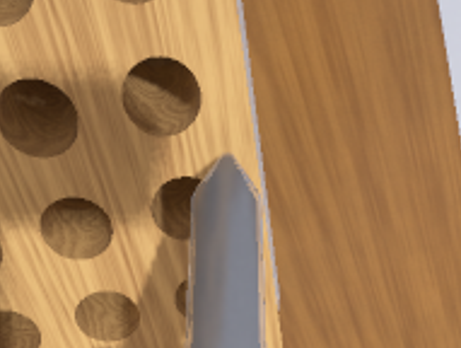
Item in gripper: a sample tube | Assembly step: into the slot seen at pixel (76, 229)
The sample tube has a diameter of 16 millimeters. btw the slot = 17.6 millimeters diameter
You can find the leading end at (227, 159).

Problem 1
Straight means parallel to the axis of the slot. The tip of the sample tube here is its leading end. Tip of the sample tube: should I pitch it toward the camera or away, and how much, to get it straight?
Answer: Away, 18°
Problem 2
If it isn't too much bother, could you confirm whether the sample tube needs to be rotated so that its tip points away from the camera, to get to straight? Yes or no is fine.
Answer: Yes
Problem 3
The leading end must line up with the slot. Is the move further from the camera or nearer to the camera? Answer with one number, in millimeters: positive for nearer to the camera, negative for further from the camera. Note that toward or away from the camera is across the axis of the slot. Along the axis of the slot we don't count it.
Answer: -19
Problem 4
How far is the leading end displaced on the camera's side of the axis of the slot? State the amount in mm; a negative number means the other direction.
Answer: 19
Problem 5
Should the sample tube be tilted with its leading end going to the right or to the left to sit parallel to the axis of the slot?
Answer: Left
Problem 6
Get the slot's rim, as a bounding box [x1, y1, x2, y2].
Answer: [39, 197, 112, 259]
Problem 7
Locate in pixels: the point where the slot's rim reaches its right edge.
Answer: (112, 228)
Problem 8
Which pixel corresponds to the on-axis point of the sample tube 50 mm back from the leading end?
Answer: (225, 332)
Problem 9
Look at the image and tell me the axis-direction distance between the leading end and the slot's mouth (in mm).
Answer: 1 mm
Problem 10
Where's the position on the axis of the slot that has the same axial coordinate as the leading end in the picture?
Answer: (76, 231)
